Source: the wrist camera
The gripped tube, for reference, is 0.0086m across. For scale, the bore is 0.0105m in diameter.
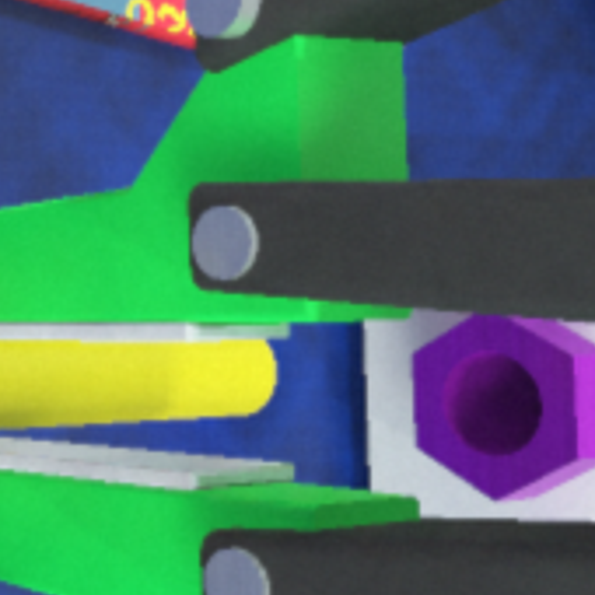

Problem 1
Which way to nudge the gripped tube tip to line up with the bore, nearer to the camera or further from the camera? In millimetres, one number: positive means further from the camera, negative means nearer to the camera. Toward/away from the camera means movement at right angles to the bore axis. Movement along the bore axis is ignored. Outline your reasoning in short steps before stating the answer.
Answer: Tip at [238, 370], bore at [490, 403]
Gap along the axis ≈ 27.4 mm
Pushed straight in, it lands at [429, 360]
Its miss has a component of 55.7 px further from the camera
Scale that way ≈ 9.15 px/mm
Offset = 55.7 / 9.15 = 6.1 mm
Answer: -6.1
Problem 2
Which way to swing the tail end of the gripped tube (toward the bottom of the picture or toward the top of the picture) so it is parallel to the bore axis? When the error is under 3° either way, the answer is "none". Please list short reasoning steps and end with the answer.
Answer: Tip at [238, 370]
20 mm back along its center line: [80, 377]
If it were straight, that would be at [80, 377]
The difference has a component of 0.3 px toward the top of the picture
At about 10.94 px/mm, that's 0.3 / 10.94 = 0.0 mm
Its tail end leans asin(0.0 / 20) = 0° that way
Answer: none
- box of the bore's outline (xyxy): [442, 352, 541, 456]
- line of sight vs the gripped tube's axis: 42°
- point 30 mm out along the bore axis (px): [276, 418]
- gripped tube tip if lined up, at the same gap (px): [296, 416]
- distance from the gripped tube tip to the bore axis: 7.7 mm
